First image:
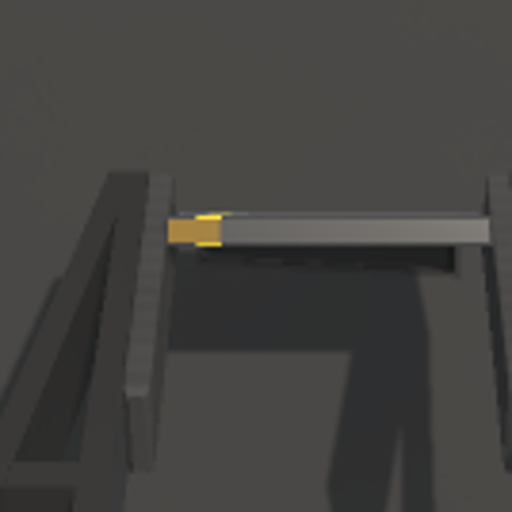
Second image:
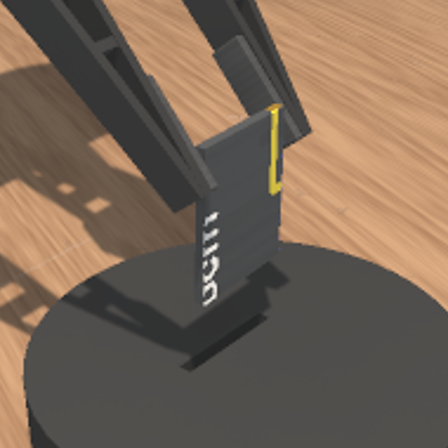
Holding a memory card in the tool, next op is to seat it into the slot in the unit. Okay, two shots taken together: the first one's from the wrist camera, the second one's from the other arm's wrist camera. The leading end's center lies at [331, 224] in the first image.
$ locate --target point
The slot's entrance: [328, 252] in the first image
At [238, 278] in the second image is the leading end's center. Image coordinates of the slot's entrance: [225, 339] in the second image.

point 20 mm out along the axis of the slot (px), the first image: [328, 262]
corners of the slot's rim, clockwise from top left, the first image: [202, 231], [455, 243], [454, 273], [200, 261]
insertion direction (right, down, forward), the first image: [0.00, 0.20, 0.98]
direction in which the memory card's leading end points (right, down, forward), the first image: [0.01, 0.22, 0.98]
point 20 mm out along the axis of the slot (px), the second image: [226, 254]
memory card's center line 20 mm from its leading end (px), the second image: [240, 184]
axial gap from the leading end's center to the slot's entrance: 15.9 mm
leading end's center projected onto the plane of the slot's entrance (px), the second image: [237, 345]
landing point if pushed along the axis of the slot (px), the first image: [330, 219]

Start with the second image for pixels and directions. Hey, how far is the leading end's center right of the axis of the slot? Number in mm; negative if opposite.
2.3

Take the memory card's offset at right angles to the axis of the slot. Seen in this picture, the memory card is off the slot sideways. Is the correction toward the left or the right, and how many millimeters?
Toward the left, 2.3 mm

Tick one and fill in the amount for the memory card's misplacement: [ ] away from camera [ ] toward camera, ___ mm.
Toward camera, 2.0 mm

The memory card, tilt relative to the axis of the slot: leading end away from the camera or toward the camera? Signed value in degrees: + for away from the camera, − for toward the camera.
0

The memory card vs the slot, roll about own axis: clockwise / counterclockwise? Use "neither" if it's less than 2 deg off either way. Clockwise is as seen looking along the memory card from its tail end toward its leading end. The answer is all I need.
counterclockwise

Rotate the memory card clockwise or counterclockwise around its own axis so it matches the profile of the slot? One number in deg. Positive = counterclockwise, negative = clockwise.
-3
